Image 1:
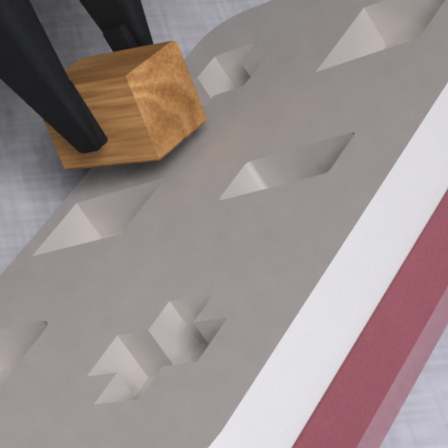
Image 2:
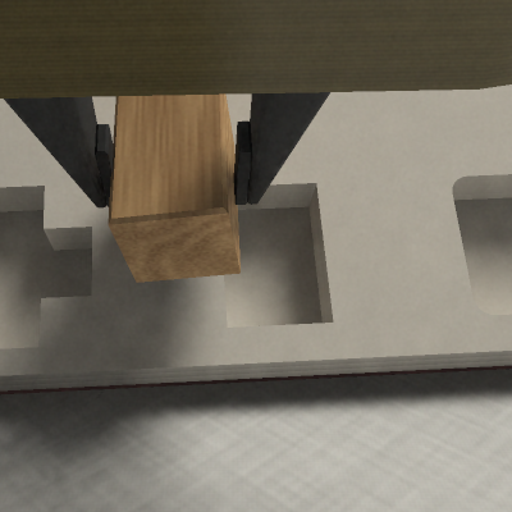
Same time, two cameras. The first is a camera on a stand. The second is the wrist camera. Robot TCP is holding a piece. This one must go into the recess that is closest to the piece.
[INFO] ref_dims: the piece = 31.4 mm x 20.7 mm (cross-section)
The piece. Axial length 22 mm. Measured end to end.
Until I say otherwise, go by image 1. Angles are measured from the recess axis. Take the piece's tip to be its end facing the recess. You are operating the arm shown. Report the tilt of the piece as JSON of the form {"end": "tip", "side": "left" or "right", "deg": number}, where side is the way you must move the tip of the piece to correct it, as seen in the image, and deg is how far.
{"end": "tip", "side": "right", "deg": 12}
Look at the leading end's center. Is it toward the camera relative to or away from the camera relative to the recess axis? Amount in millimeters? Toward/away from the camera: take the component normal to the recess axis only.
7 mm away
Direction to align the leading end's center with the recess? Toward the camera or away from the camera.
Toward
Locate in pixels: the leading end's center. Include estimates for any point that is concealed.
(135, 146)
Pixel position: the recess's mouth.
(97, 217)
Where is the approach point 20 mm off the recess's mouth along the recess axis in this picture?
(51, 153)
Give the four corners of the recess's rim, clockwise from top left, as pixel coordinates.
(76, 203), (165, 177), (120, 234), (31, 256)
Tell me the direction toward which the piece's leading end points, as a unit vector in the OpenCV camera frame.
[0.40, 0.86, 0.33]
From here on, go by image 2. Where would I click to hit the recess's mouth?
(273, 252)
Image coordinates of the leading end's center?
(188, 213)
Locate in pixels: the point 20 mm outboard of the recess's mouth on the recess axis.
(284, 209)
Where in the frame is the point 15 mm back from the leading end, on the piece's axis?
(174, 168)
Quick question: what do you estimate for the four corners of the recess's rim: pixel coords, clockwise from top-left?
(218, 187), (316, 182), (333, 322), (227, 327)
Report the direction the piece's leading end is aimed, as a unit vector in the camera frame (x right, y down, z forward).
[0.14, 0.46, 0.87]
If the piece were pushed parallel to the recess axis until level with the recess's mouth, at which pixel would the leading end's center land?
(189, 228)
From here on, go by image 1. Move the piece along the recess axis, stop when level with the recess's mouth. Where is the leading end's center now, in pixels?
(151, 168)
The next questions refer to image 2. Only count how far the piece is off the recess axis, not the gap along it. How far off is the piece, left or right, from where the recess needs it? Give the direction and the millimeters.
19 mm left
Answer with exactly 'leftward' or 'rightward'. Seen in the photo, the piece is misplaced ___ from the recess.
leftward
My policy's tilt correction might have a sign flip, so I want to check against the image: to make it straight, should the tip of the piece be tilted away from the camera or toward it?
The tip should be tilted away from the camera.
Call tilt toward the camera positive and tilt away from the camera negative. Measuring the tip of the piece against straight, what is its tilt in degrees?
+7°
